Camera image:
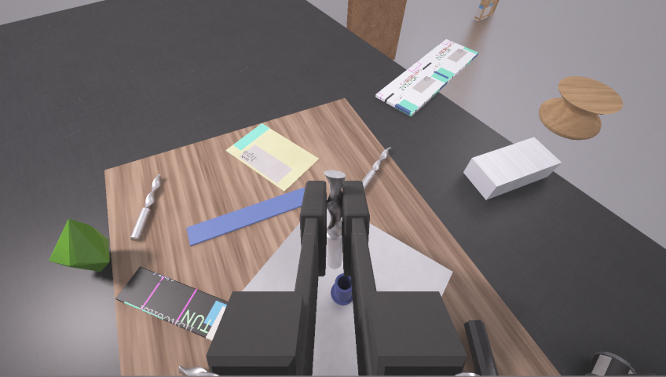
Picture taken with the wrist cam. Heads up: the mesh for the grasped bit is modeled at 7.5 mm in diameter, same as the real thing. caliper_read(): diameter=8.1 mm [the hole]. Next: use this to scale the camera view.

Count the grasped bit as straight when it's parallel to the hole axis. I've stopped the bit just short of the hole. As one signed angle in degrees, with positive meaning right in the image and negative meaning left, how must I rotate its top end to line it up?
2°
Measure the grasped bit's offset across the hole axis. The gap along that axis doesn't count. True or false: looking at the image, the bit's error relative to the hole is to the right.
False
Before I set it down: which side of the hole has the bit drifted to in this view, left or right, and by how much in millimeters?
Left, 6.6 millimeters
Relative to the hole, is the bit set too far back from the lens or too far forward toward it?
Too far back from the lens, 2.3 mm.
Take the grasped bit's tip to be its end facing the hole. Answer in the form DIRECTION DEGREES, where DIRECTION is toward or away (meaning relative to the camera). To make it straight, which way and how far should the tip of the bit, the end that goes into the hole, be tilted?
away 3
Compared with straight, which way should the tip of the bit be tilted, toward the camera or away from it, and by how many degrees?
Away from the camera, 3°
